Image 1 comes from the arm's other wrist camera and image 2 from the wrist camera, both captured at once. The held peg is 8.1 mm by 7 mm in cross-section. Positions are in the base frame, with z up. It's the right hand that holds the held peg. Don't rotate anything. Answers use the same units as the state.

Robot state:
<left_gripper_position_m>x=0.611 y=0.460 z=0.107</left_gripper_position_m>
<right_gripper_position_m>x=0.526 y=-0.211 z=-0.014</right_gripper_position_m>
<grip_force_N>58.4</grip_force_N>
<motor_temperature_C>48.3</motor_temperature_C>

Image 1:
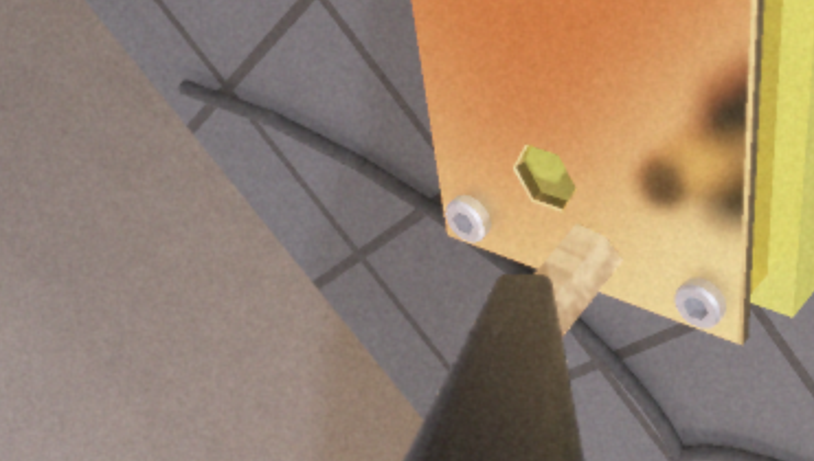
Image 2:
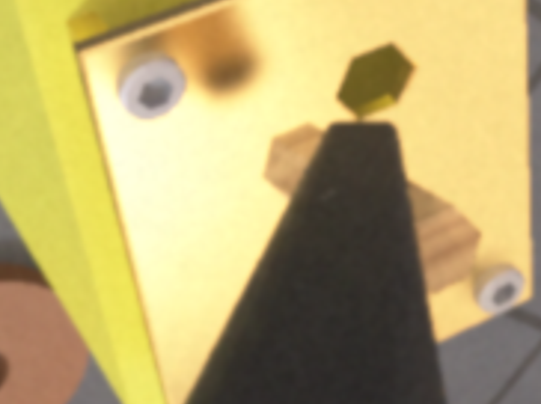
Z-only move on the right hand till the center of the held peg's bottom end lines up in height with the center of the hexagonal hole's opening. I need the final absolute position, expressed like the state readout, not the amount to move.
x=0.526 y=-0.211 z=-0.022
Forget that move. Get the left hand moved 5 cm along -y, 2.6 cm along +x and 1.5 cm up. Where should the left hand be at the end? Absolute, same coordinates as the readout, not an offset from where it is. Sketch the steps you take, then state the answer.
Now at x=0.611 y=0.460 z=0.107
Move by x=0.026 y=-0.050 z=0.015
x: 0.611 + 0.026 = 0.637
y: 0.460 - 0.050 = 0.410
z: 0.107 + 0.015 = 0.122
Answer: x=0.637 y=0.410 z=0.122
